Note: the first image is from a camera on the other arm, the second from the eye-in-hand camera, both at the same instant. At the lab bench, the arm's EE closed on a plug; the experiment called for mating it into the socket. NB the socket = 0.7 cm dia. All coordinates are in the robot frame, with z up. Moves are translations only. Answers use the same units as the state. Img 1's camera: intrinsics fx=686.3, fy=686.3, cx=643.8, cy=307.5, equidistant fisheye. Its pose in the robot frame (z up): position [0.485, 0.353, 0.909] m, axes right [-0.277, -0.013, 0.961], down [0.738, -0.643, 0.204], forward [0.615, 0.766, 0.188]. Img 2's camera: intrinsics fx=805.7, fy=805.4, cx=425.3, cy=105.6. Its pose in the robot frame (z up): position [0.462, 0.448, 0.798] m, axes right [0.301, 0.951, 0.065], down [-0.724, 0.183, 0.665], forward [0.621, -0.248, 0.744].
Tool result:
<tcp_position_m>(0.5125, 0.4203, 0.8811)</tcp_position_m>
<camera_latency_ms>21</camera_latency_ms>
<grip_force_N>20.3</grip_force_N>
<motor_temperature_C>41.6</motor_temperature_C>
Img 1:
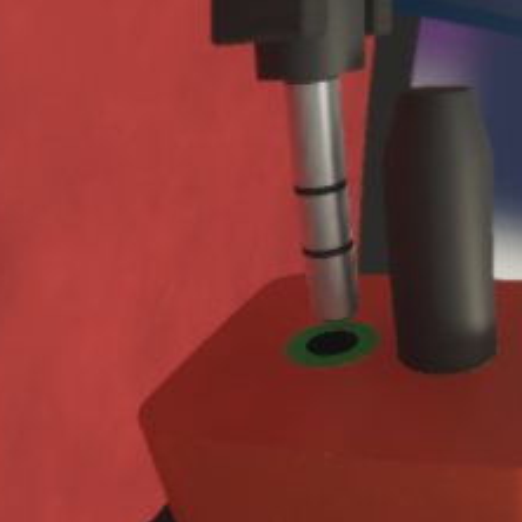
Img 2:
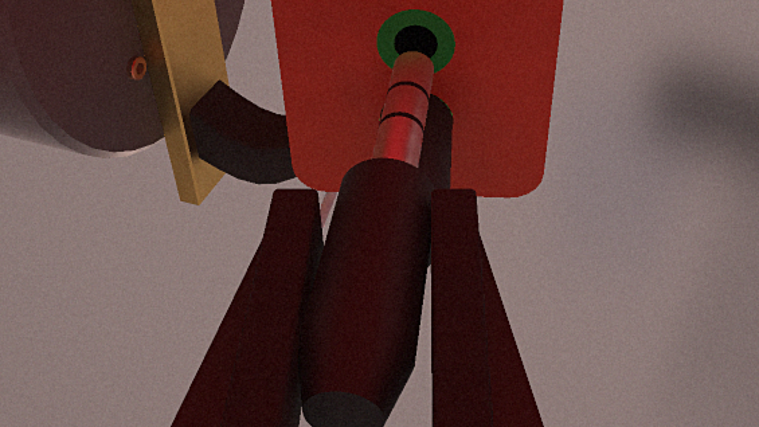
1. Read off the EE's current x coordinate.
0.5125 m
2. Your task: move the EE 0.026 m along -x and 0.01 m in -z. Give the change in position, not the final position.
(-0.0260, 0.0000, -0.0100)
